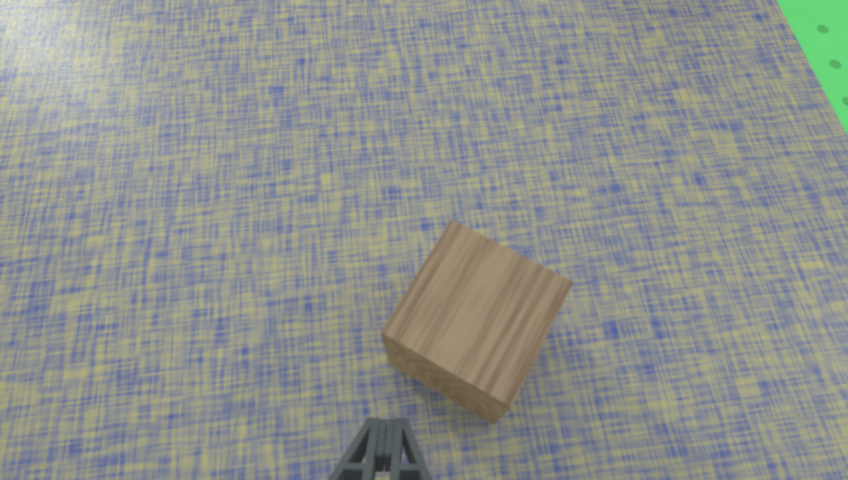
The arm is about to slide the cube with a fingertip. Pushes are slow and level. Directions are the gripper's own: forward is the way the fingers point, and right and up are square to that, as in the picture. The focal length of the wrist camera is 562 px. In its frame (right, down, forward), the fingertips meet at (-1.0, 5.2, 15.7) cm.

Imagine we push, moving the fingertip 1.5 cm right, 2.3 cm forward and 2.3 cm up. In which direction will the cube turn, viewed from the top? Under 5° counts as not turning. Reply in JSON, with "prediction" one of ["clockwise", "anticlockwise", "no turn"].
{"prediction": "clockwise"}

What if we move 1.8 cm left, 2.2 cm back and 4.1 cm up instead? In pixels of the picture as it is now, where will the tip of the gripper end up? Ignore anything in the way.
(297, 333)

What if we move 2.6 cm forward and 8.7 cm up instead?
(390, 96)

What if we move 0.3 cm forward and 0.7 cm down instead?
(388, 439)

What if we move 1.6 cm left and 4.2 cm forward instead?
(349, 346)
